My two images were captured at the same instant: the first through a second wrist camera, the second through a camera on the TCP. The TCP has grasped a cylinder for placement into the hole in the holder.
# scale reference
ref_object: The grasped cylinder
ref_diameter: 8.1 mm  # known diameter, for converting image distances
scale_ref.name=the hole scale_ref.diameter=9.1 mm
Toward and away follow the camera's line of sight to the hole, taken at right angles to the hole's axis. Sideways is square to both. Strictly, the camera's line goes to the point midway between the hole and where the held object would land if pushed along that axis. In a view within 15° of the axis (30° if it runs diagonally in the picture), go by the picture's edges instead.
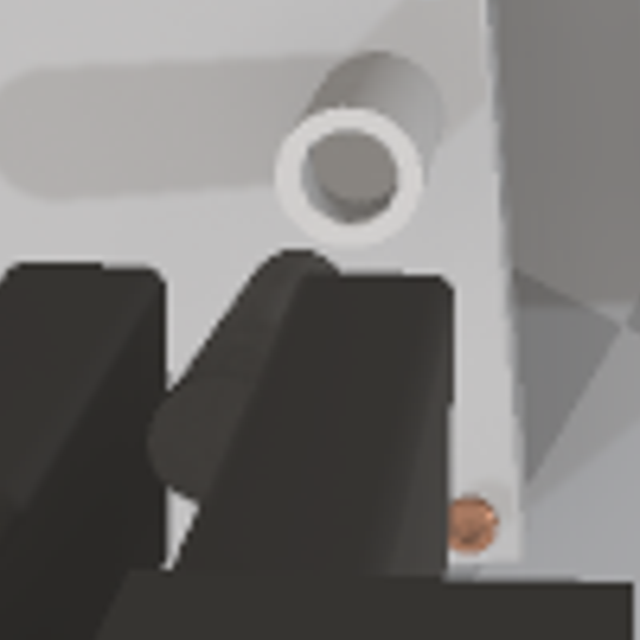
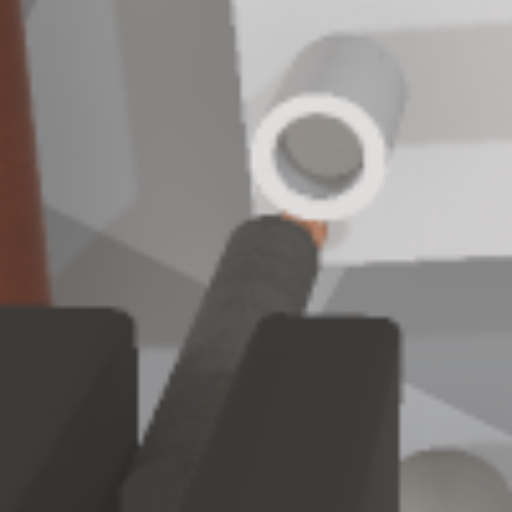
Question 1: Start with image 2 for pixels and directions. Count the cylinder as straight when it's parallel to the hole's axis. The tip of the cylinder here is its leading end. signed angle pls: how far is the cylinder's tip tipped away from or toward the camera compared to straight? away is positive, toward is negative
-6.3°

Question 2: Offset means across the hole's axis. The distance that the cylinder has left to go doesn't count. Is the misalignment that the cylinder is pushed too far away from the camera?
No

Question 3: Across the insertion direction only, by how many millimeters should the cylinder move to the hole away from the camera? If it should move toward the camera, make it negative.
+1 mm

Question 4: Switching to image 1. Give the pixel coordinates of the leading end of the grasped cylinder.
[297, 298]

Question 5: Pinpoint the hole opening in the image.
[348, 177]

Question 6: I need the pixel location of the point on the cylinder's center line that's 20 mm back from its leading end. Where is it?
[253, 374]

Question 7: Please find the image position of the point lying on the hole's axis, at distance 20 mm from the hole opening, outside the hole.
[313, 249]

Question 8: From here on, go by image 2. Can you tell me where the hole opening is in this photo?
[319, 158]

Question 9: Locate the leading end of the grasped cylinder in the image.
[273, 257]

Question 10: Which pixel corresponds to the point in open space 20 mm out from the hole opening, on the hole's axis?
[287, 235]

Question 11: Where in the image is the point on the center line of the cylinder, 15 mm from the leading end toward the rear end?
[236, 353]

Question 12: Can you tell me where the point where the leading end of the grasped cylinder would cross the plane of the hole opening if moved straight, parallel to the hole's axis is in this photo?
[318, 146]

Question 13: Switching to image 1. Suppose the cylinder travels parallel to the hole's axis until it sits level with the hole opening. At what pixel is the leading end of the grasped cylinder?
[348, 190]
